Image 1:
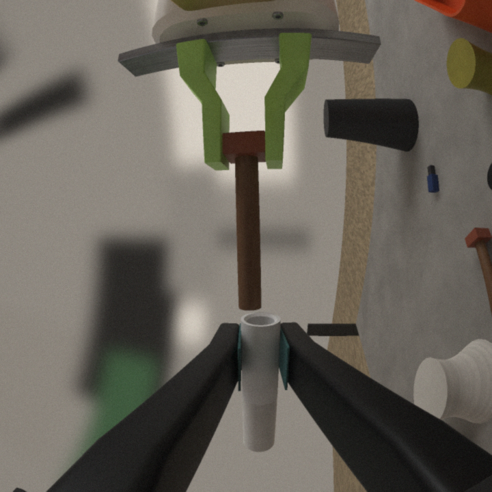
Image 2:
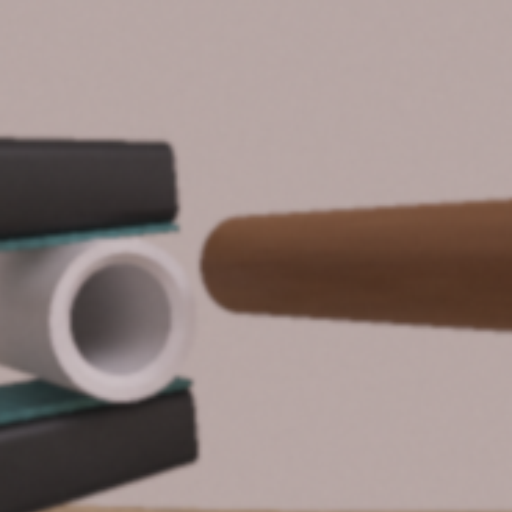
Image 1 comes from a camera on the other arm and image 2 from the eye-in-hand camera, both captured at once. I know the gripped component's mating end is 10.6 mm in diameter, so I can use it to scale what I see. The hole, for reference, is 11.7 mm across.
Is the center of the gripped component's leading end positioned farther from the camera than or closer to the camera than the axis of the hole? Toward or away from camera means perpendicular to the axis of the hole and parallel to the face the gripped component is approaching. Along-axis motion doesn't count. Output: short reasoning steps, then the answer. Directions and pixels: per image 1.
Image 1: tip at (250, 307), hole at (260, 318)
Image 2: tip at (242, 264), hole at (125, 320)
Let g be the gap along the axis, d the offset away from image 1's camera, and s the offset to the right in image 1
s ≈ -4.6 mm
In image 1 it looks 5.4 mm out along the axis: 0.93 g + 0.37 d + 0.01 s = 5.4
In image 2 it looks 11.5 mm out along the axis: 0.41 g + 0.89 d + 0.2 s = 11.5
Solving: g = 0.4 mm, d = 13.8 mm
Answer: Farther
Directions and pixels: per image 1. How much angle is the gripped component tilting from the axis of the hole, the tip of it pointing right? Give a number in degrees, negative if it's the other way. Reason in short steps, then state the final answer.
Tip at (250, 307)
50 mm back along its center line: (247, 197)
If it were straight, that would be at (248, 197)
The difference has a component of 1.6 px left
At about 2.25 px/mm, that's 1.6 / 2.25 = 0.7 mm
Its tail end leans asin(0.7 / 50) = 1° that way, so its tip points right
Answer: 1
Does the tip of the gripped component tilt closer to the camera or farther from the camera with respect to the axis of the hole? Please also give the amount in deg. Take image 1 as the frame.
Closer, 2°
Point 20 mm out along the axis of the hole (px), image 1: (260, 271)
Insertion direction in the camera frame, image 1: [0.01, 1.00, 0.09]
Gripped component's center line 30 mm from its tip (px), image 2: (425, 265)
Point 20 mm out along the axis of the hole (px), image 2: (219, 333)
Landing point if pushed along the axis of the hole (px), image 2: (240, 264)
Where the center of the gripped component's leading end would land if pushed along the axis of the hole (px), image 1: (250, 307)
